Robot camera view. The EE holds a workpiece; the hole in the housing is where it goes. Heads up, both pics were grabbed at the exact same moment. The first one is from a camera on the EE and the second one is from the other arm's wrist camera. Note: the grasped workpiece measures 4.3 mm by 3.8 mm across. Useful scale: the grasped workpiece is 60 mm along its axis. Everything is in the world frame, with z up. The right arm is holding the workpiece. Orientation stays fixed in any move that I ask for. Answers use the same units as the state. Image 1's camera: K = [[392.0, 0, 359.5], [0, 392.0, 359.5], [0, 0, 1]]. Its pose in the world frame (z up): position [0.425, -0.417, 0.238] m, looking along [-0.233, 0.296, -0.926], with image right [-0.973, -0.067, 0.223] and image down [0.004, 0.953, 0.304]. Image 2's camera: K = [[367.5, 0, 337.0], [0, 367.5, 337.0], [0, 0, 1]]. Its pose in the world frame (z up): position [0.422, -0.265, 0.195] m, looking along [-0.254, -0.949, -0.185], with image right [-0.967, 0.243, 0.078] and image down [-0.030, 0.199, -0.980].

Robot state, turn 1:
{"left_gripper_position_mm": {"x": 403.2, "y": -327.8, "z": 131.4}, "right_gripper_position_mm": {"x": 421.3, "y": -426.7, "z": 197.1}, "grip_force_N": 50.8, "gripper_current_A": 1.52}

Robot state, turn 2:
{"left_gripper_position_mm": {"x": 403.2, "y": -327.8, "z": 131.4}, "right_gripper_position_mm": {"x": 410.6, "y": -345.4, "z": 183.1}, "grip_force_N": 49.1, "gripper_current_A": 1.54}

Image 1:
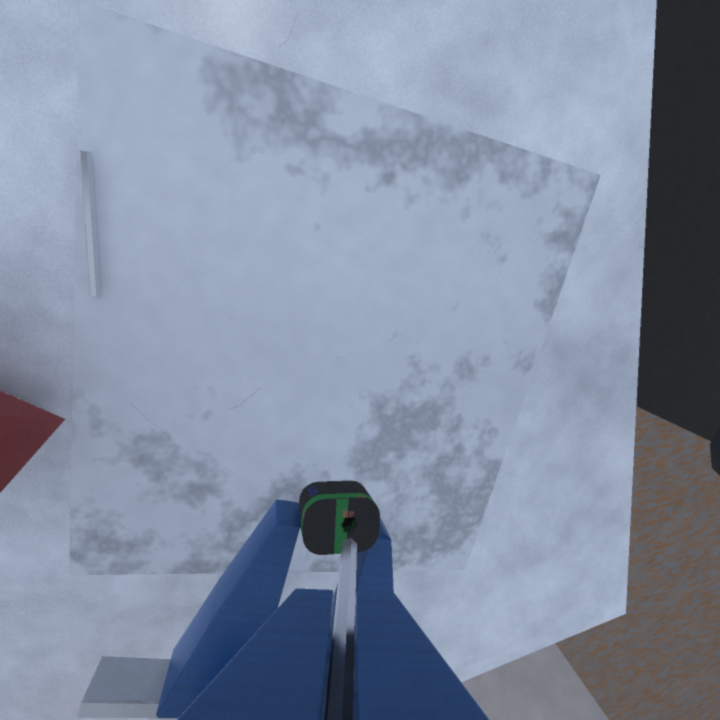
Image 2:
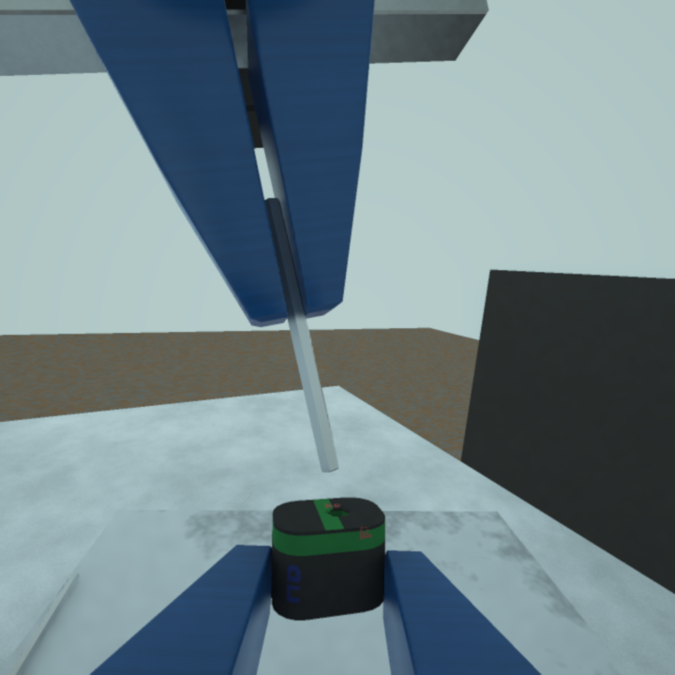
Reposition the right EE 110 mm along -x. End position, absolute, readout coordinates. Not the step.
{"x": 300.6, "y": -345.4, "z": 183.1}
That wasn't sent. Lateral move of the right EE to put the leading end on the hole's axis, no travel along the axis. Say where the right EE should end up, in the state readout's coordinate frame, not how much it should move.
{"x": 408.5, "y": -346.4, "z": 182.8}
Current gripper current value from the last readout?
1.54 A
